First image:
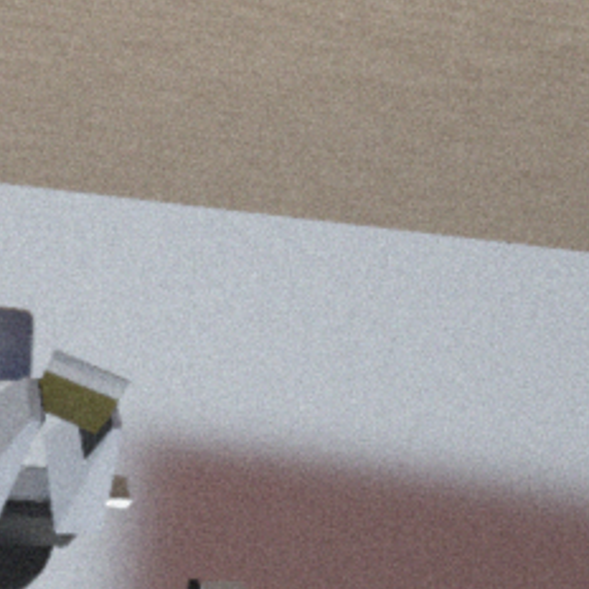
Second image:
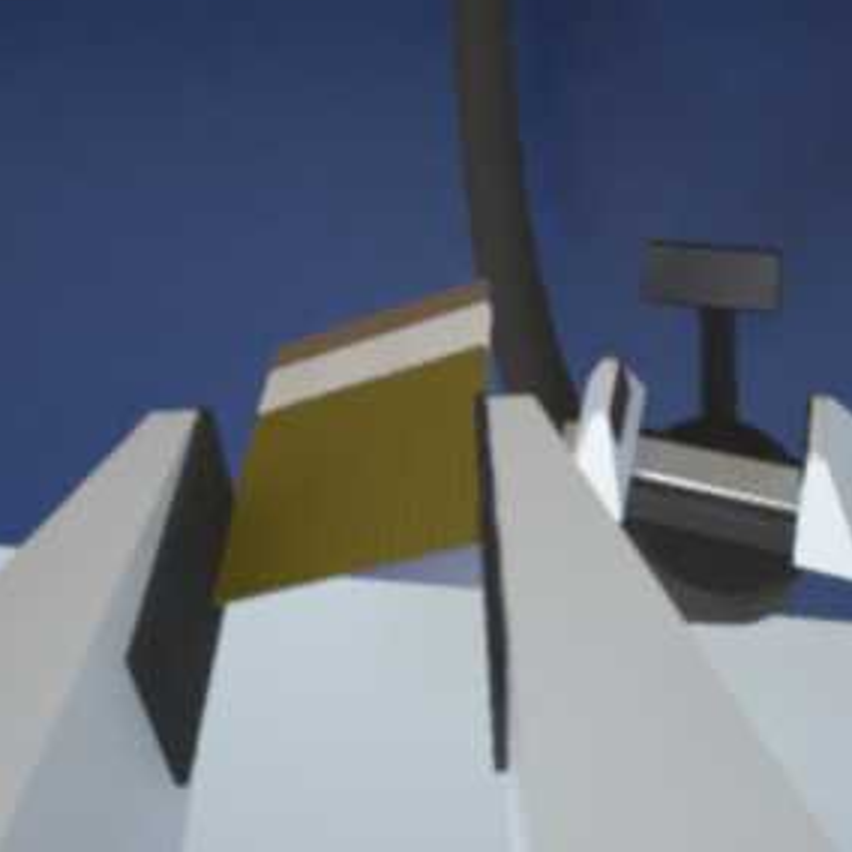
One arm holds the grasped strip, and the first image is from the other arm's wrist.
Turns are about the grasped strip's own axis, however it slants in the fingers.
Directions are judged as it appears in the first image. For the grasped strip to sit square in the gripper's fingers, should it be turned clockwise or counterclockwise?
Counterclockwise
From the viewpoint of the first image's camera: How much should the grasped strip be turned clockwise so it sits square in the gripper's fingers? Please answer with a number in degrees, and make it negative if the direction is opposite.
-24
